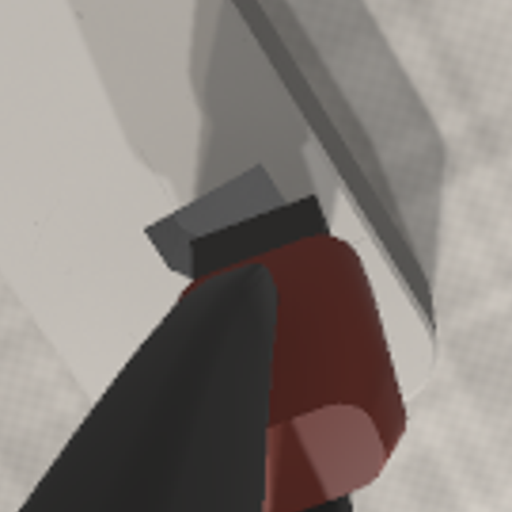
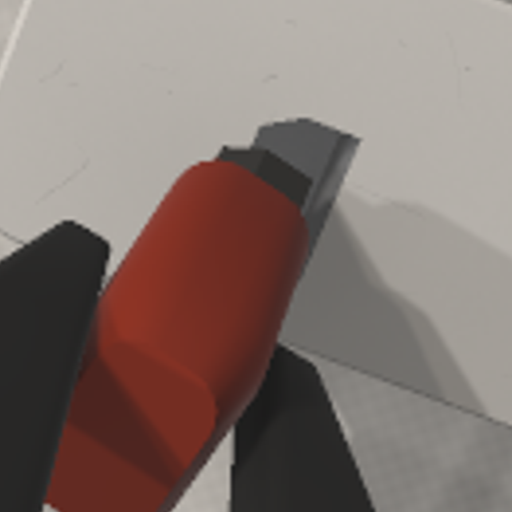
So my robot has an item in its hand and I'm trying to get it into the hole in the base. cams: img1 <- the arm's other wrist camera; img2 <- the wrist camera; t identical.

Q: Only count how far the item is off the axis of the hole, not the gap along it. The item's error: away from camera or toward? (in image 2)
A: Away from the camera.

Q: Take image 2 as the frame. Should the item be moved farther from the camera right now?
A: No

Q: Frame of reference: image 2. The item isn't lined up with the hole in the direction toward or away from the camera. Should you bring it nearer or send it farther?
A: Nearer

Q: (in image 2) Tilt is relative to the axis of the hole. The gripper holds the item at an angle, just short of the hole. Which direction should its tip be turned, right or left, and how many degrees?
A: Left, 9 degrees

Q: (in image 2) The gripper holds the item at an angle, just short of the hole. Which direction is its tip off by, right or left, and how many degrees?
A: Right, 9 degrees

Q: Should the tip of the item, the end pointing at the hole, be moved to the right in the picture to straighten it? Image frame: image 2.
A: No

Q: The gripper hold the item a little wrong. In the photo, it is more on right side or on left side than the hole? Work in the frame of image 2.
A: Left side

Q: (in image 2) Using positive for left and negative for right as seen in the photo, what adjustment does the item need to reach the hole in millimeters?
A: -5.1 mm

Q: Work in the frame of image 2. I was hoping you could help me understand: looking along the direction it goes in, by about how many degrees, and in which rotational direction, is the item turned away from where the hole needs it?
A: 11° clockwise
